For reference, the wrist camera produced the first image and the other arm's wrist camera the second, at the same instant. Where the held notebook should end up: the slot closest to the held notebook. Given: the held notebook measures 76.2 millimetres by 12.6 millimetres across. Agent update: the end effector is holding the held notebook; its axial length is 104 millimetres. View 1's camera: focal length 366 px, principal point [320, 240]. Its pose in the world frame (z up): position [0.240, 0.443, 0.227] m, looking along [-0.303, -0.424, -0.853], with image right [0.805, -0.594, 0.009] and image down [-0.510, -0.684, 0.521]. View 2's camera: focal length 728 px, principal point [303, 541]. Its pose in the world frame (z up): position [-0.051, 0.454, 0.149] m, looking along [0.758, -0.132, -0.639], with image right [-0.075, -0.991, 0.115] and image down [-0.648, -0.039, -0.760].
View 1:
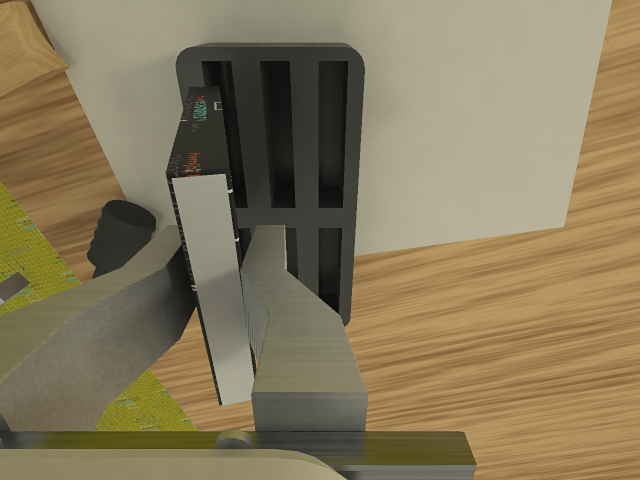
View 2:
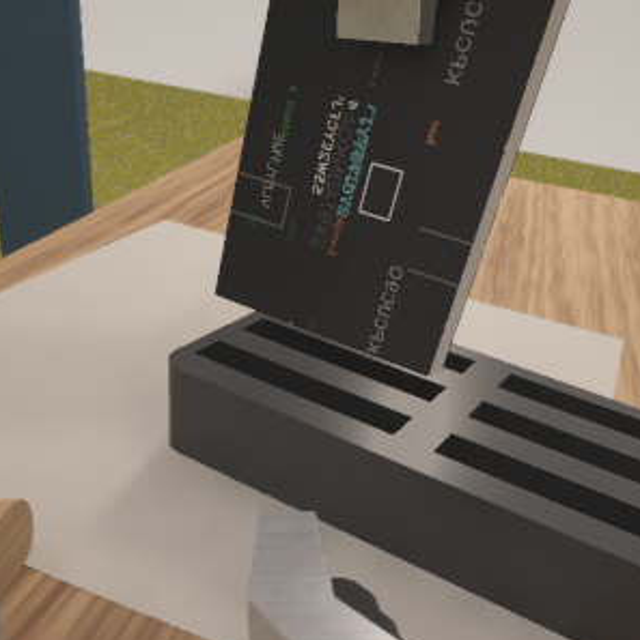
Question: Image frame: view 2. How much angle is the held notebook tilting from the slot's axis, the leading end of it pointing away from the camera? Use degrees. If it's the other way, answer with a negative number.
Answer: -12
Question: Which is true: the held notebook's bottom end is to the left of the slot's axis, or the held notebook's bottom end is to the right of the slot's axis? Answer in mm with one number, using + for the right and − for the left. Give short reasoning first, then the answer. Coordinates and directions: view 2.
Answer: Leading end at [324, 332], slot at [299, 384]
Gap along the axis ≈ 21.3 mm
Pushed straight in, it lands at [315, 392]
Its miss has a component of 16.9 px to the right
Scale that way ≈ 3.02 px/mm
Offset = 16.9 / 3.02 = 5.6 mm
=> 5.6
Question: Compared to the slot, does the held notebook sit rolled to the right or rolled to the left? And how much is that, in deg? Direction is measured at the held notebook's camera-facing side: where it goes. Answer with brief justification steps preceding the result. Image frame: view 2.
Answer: Across its leading end, its midline runs from [226, 294] to [433, 374]
Matched to the slot, that would run from [226, 294] to [433, 374]
So it's rolled about 0°
=> 0 degrees
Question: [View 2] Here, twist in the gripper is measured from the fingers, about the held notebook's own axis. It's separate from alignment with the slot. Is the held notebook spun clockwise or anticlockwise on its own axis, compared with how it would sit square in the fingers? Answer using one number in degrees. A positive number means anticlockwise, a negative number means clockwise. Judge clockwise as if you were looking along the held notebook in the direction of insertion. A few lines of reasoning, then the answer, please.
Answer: Across its leading end, its midline runs from [226, 294] to [433, 374]
Square in the fingers, that would run from [226, 294] to [434, 374]
So it's rolled about 0°
=> 0
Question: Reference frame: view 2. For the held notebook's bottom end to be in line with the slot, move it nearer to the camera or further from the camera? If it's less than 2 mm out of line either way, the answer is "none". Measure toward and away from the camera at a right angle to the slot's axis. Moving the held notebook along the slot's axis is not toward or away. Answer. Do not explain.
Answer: further
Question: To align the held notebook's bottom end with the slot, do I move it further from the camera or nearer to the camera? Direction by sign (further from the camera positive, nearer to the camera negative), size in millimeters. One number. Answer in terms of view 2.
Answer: 4.5
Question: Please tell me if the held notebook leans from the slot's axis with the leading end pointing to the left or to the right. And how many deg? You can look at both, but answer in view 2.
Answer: left, 7 degrees
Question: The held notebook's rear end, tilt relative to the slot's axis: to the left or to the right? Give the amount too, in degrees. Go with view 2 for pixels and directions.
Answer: right, 7 degrees
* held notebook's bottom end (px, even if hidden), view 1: [217, 169]
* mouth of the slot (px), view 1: [226, 142]
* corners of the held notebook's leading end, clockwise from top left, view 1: [190, 87], [218, 86], [238, 233], [216, 236]
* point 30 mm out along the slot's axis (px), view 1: [213, 161]
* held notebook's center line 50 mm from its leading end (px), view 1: [219, 215]
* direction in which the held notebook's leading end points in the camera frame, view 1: [-0.25, -0.51, 0.82]
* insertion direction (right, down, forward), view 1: [-0.01, -0.52, 0.85]
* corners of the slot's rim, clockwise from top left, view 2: [194, 352], [219, 340], [413, 417], [393, 435]
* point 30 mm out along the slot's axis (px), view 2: [310, 296]
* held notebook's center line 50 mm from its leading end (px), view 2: [370, 156]
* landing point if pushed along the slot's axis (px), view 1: [226, 155]
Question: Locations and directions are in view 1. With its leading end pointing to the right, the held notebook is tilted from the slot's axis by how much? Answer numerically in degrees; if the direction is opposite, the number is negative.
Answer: -14
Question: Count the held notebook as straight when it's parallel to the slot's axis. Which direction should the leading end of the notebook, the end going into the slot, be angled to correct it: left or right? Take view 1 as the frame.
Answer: right
